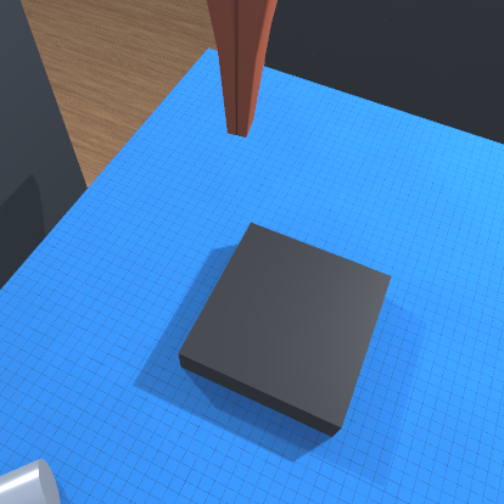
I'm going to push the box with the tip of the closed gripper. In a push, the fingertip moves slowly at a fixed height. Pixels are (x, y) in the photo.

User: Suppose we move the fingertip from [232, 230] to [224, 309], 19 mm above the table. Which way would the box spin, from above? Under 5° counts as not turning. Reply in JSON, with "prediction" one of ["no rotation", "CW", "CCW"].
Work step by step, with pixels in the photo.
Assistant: In the photo, it goes mostly down.
The center of mass is at [288, 320].
The push's line passes left of the center of mass.
Pushing down, left of the center of mass, turns it counterclockwise.
Answer: {"prediction": "CCW"}
